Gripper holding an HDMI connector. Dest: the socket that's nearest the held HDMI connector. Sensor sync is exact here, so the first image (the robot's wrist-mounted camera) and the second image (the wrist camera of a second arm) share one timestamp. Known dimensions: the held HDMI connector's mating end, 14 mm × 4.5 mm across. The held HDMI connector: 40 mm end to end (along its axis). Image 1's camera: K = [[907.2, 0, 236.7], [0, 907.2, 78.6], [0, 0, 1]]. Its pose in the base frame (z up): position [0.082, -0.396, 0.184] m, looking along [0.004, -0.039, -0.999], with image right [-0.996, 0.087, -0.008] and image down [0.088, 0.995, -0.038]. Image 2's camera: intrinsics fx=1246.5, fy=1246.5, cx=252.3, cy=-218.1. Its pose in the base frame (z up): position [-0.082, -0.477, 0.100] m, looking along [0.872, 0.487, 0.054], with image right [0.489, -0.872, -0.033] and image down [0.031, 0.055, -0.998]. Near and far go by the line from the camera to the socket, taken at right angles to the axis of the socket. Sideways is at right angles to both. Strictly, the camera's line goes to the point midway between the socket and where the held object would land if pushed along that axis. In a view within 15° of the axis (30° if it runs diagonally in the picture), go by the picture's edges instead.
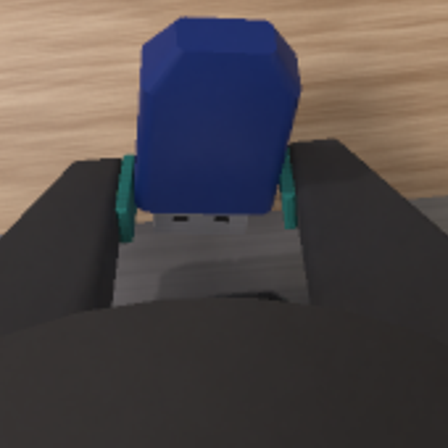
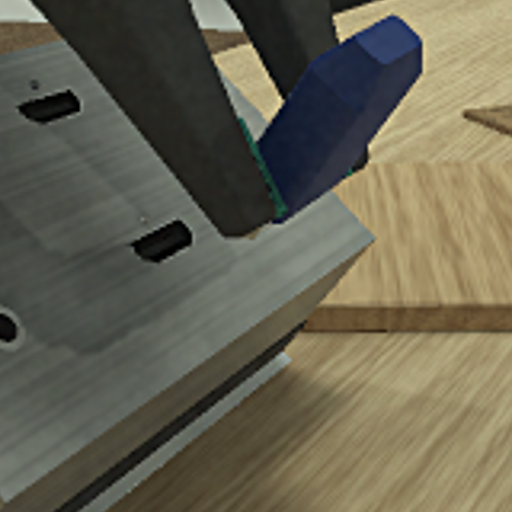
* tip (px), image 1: (198, 222)
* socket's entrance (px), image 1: (241, 308)
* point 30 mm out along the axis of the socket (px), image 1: (228, 194)
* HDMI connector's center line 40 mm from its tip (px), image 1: (225, 36)
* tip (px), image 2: (260, 217)
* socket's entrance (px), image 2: (164, 242)
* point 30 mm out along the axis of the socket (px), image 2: (271, 108)
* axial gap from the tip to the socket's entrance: 12.7 mm
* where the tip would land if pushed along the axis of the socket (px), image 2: (216, 271)
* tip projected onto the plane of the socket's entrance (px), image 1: (205, 267)
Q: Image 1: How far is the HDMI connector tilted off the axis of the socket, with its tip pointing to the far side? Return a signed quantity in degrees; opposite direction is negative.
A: 1
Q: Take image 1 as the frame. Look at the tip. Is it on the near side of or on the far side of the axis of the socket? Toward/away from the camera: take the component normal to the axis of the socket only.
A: far side
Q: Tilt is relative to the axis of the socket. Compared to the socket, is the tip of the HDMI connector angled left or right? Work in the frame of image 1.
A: Left.
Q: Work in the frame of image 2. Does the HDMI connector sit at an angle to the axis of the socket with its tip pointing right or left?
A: right
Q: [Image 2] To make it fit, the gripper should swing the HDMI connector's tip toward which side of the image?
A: Left
